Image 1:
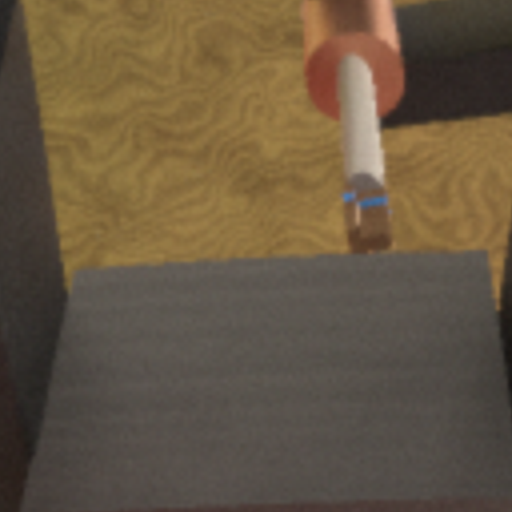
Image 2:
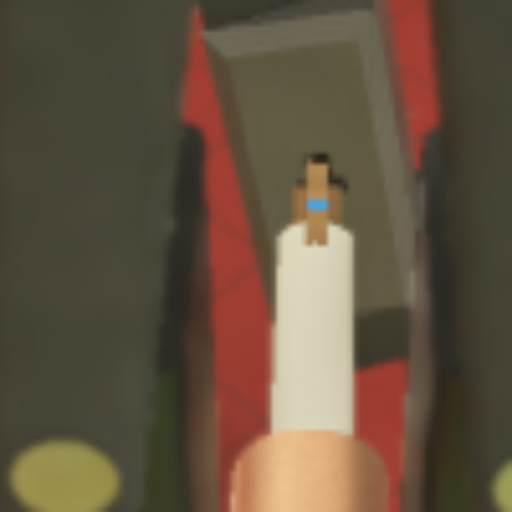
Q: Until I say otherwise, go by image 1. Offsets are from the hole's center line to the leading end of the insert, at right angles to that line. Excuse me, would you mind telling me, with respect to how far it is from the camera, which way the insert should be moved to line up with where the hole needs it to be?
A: Farther from the camera
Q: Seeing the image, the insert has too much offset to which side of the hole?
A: The right
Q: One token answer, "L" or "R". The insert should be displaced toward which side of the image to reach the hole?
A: L
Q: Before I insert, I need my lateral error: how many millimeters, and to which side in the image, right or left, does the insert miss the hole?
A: 6.0 mm, right
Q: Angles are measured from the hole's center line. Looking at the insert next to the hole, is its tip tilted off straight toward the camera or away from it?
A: Its tip is tilted off toward the camera.
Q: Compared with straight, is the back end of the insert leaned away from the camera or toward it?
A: Away from the camera
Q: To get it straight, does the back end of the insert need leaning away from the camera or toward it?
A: Toward the camera
